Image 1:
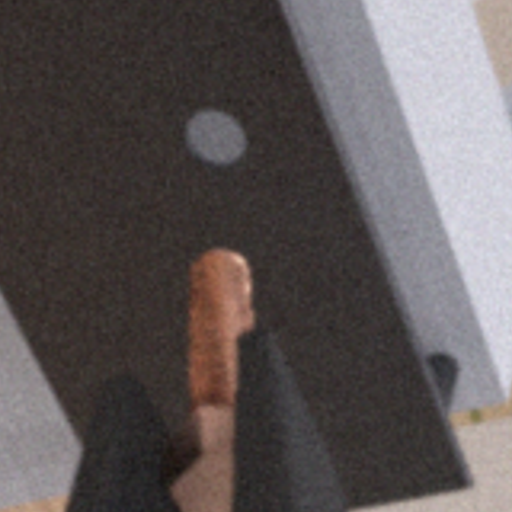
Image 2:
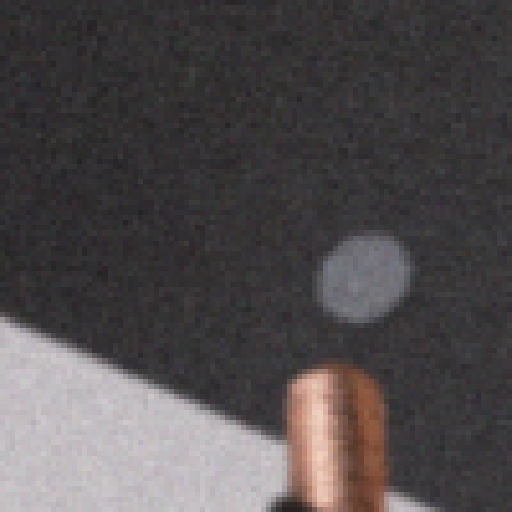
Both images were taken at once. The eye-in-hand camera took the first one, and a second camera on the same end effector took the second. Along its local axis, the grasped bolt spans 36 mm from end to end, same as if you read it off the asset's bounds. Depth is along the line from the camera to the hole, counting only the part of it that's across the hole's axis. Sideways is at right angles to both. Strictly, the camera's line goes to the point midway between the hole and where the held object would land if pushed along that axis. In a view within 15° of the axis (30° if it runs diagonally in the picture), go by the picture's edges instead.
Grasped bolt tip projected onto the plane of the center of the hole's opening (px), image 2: (268, 292)
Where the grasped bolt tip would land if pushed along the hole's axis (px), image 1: (265, 180)

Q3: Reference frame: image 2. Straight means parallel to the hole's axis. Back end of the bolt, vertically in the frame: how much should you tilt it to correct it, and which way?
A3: 9°, up
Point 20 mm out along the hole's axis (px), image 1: (166, 227)
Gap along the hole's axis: 21.1 mm
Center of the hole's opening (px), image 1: (214, 140)

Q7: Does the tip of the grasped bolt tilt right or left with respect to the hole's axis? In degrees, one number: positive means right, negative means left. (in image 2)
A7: 12

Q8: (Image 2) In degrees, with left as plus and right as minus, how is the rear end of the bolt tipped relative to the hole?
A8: +12°
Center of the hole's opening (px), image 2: (366, 282)
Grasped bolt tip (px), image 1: (219, 275)
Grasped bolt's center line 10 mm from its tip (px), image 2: (337, 488)
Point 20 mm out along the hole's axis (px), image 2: (438, 384)
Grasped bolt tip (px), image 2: (335, 403)

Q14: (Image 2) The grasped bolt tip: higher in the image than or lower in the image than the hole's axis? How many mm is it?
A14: 0.2 mm lower
